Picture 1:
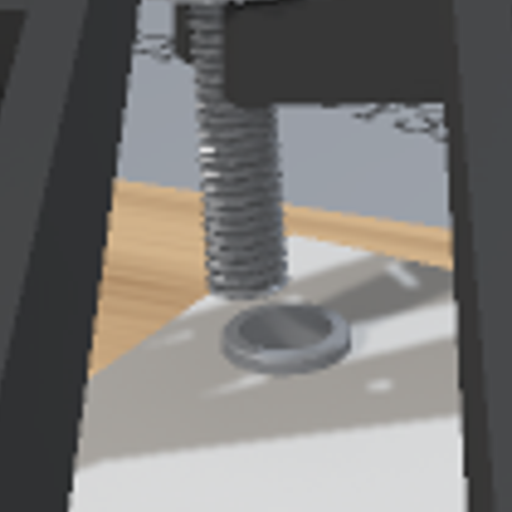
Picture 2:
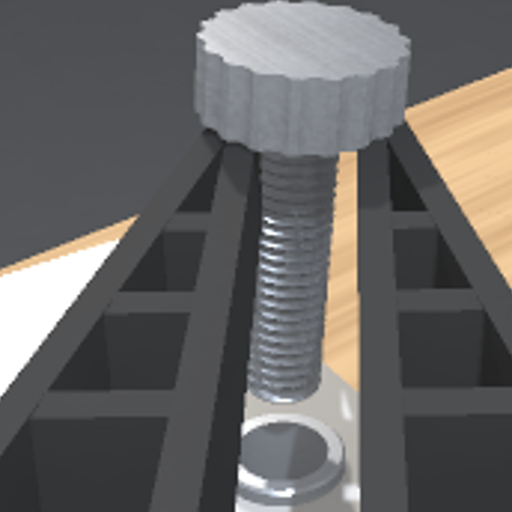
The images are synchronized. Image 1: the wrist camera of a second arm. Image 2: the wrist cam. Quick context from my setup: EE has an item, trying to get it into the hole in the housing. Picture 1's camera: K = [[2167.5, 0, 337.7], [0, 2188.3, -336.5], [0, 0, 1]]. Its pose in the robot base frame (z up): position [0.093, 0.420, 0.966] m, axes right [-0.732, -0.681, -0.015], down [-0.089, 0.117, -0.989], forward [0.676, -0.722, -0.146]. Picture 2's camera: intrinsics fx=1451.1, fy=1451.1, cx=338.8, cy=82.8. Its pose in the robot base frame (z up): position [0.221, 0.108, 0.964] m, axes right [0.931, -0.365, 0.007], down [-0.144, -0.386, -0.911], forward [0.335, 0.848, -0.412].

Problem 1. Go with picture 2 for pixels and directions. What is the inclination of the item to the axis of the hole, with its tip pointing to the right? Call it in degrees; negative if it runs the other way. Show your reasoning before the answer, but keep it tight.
Tip at (281, 382)
30 mm back along its center line: (295, 166)
If it were straight, that would be at (278, 167)
The difference has a component of 17.1 px to the right
At about 8.62 px/mm, that's 17.1 / 8.62 = 2.0 mm
Its top leans asin(2.0 / 30) = 4° that way, so its tip points to the left
Answer: -4

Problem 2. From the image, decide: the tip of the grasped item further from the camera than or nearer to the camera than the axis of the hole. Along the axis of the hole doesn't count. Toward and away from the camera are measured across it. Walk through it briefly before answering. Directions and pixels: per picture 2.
Picture 2: tip at (281, 382), hole at (282, 450)
Picture 1: tip at (248, 285), hole at (286, 328)
Let g be the gap along the axis, d the offset away from picture 2's camera, and s the offset to the right in picture 2
s ≈ 0.0 mm
In picture 2 it looks 8.3 mm out along the axis: 0.78 g + 0.62 d = 8.3
In picture 1 it looks 5.0 mm out along the axis: 0.9 g - 0.19 d + 0.38 s = 5.0
Solving: g = 6.6 mm, d = 5.1 mm
Answer: Further

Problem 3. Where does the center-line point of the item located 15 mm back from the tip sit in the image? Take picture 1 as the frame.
(239, 161)

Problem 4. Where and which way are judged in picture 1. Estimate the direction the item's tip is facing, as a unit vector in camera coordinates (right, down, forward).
[0.06, 0.99, 0.10]

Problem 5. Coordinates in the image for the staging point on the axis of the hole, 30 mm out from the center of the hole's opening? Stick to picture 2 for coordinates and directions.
(280, 239)

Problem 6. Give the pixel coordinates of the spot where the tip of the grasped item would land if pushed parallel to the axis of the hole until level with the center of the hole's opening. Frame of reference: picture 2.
(281, 425)

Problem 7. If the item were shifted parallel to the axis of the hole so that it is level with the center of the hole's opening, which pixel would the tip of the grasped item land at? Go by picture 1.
(249, 338)
